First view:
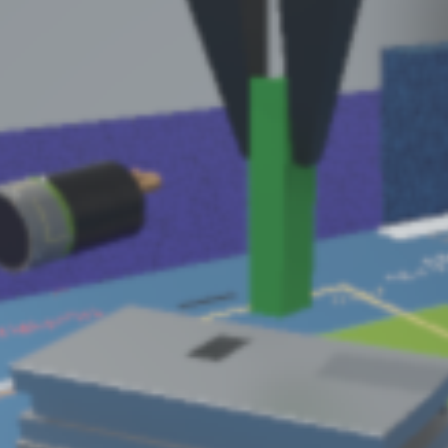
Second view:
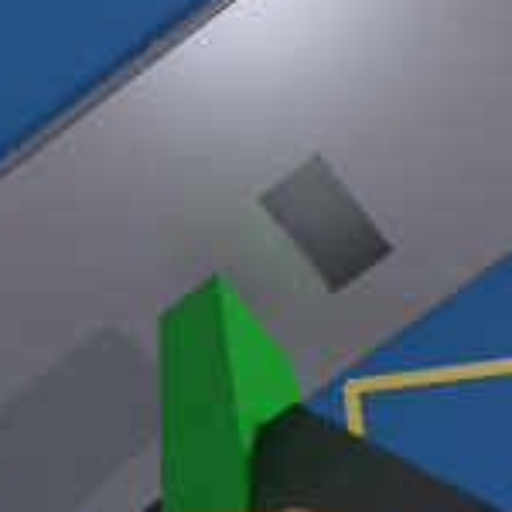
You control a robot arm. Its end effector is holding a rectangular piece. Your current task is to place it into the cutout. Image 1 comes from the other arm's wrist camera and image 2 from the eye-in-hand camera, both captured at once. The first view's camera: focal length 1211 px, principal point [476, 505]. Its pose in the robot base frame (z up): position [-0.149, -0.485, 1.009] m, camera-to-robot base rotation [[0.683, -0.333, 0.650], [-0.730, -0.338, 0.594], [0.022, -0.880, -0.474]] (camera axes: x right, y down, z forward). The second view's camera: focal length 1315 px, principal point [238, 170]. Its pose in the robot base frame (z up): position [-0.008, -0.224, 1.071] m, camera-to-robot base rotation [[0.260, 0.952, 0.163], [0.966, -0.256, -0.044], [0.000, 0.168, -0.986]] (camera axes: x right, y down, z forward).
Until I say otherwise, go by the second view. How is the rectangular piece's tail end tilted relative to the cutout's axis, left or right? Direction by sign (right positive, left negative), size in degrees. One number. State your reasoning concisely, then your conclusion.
Tip at [226, 340]
30 mm back along its center line: [241, 446]
If it were straight, that would be at [223, 419]
The difference has a component of 17.5 px right
At about 8.98 px/mm, that's 17.5 / 8.98 = 1.9 mm
Its tail end leans asin(1.9 / 30) = 4° that way, so its tip points left
=> 4

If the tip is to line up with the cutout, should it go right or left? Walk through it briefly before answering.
Tip at [226, 340], cutout at [325, 224]
Gap along the axis ≈ 13.0 mm
Pushed straight in, it lands at [227, 313]
Its miss has a component of 98.3 px left
Scale that way ≈ 7.02 px/mm
Offset = 98.3 / 7.02 = 14.0 mm
=> Right

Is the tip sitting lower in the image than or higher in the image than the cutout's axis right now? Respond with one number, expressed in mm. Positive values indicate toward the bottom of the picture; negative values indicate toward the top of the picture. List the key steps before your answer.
Tip at [226, 340], cutout at [325, 224]
Gap along the axis ≈ 13.0 mm
Pushed straight in, it lands at [227, 313]
Its miss has a component of 88.5 px toward the bottom of the picture
Scale that way ≈ 6.83 px/mm
Offset = 88.5 / 6.83 = 13.0 mm
=> 13.0

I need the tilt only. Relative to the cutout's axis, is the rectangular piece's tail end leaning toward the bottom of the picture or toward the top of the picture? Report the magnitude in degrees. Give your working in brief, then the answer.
Tip at [226, 340]
30 mm back along its center line: [241, 446]
If it were straight, that would be at [223, 419]
The difference has a component of 27.5 px toward the bottom of the picture
At about 8.55 px/mm, that's 27.5 / 8.55 = 3.2 mm
Its tail end leans asin(3.2 / 30) = 6° that way, so its tip points toward the top of the picture
=> Down, 6°
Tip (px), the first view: [280, 309]
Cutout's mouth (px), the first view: [218, 347]
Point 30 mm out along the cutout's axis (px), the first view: [209, 239]
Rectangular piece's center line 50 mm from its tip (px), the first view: [284, 112]
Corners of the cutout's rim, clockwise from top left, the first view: [183, 355], [219, 334], [252, 340], [218, 361]
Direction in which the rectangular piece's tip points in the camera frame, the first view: [-0.08, 0.93, 0.37]
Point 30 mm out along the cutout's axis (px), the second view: [342, 277]
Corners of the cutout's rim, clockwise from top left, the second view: [257, 198], [319, 152], [393, 251], [332, 295]
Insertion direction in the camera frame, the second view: [0.00, -0.17, 0.99]
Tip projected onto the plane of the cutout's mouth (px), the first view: [283, 356]
